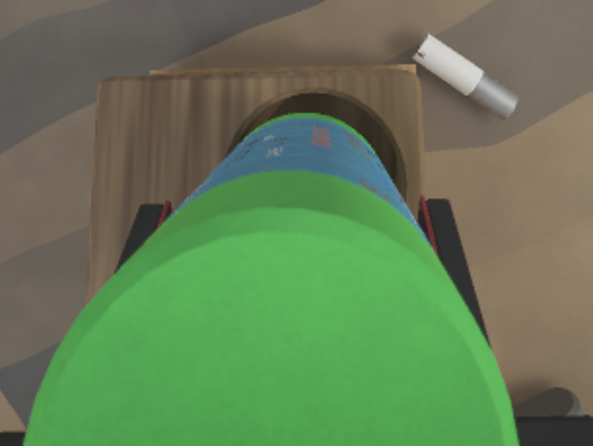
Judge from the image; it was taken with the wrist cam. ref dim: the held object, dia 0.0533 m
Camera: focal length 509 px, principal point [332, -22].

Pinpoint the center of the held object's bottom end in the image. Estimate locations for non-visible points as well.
[304, 198]

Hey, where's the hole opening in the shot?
[313, 182]

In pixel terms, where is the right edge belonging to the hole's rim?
[400, 184]

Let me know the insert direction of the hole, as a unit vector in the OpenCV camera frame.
[0.09, 0.17, 0.98]

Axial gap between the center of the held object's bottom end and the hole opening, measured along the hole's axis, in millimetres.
Can't tell exactly when looking along the axis: probably 3 to 22 mm. A side view would settle it.

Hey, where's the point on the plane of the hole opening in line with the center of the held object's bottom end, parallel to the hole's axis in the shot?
[309, 188]

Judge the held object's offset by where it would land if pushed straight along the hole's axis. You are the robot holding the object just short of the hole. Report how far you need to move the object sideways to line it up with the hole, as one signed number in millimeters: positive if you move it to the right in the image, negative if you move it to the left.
+1.2 mm

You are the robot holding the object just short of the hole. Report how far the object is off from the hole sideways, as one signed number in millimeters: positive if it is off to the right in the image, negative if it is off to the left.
-1.2 mm

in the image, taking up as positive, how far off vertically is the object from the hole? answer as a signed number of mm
-1.9 mm

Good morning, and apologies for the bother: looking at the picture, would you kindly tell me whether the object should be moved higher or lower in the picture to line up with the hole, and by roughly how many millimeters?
Higher, by 1.9 mm

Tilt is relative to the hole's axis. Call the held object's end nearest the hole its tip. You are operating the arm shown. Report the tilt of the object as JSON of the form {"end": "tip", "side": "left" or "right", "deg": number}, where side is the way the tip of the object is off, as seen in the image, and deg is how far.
{"end": "tip", "side": "left", "deg": 6}

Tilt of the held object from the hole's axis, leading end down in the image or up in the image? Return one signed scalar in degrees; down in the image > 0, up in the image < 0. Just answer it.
-1
